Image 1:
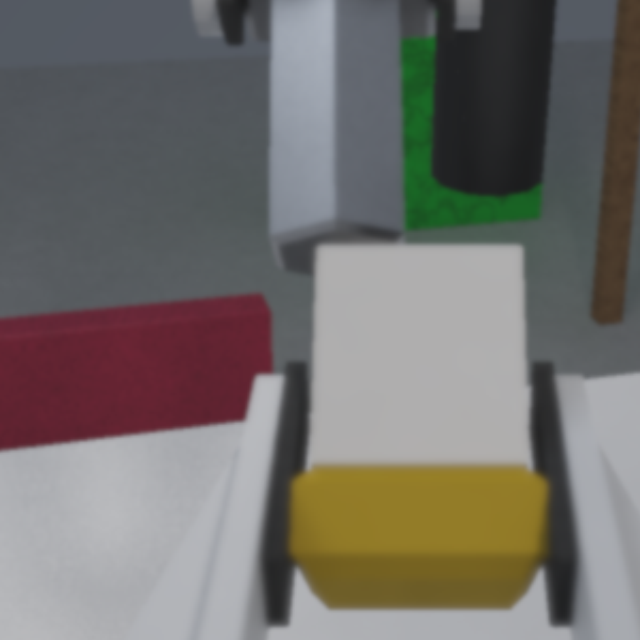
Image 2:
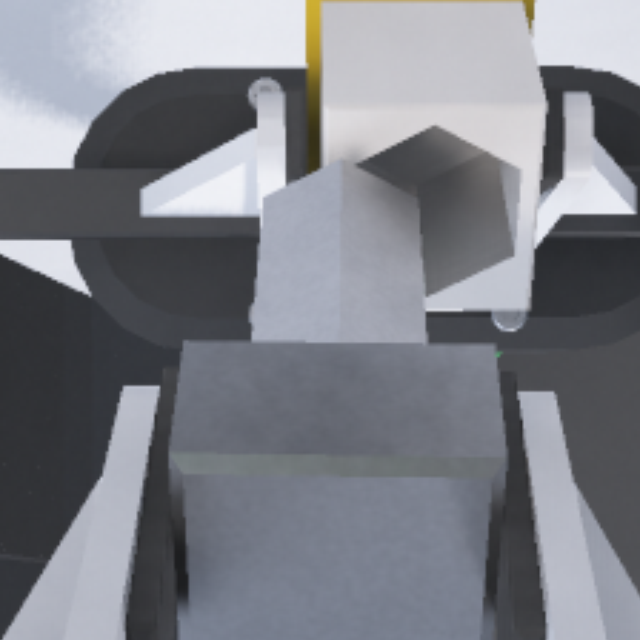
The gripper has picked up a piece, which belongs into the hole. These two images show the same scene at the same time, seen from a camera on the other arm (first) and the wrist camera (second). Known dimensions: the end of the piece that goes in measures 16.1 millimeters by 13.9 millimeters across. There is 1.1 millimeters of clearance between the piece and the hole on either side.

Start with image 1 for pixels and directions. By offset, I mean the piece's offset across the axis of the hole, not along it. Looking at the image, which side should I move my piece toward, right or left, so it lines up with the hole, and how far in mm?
Right, 8.5 mm
